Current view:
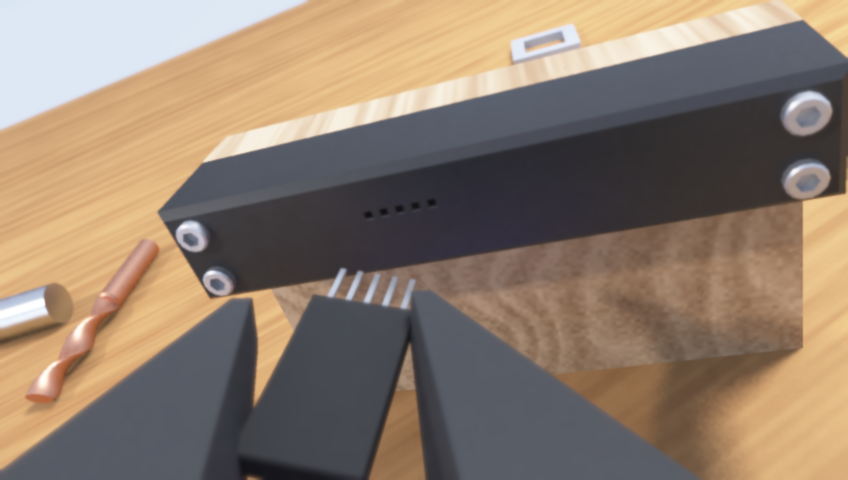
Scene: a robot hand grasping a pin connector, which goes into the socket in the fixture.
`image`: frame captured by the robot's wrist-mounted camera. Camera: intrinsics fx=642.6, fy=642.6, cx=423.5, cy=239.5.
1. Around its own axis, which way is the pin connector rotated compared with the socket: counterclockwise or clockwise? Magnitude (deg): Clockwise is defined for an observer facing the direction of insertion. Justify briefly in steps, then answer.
Across its leading end, its midline runs from [341, 270] to [415, 281]
Matched to the socket, that would run from [343, 280] to [413, 271]
So it's rolled about 20° clockwise
Answer: clockwise, 20 degrees
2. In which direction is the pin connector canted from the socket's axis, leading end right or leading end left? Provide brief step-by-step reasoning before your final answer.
Leading end at [378, 276]
30 mm back along its center line: [308, 448]
If it were straight, that would be at [319, 450]
The difference has a component of 11.2 px left
At about 9.53 px/mm, that's 11.2 / 9.53 = 1.2 mm
Its back end leans asin(1.2 / 30) = 2° that way, so its leading end points right
Answer: right
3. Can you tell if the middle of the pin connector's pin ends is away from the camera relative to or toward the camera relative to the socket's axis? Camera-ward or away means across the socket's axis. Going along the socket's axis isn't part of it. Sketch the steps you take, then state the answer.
Leading end at [378, 276], socket at [399, 209]
Gap along the axis ≈ 9.4 mm
Pushed straight in, it lands at [390, 239]
Its miss has a component of 30.8 px away from the camera
Scale that way ≈ 5.38 px/mm
Offset = 30.8 / 5.38 = 5.7 mm
Answer: away
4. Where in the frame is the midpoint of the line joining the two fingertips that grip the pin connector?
[334, 315]
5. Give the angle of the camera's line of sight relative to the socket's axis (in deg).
34 degrees
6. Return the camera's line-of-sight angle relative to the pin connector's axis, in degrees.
40 degrees
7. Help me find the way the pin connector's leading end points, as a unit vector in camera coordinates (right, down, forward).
[0.19, -0.56, 0.81]
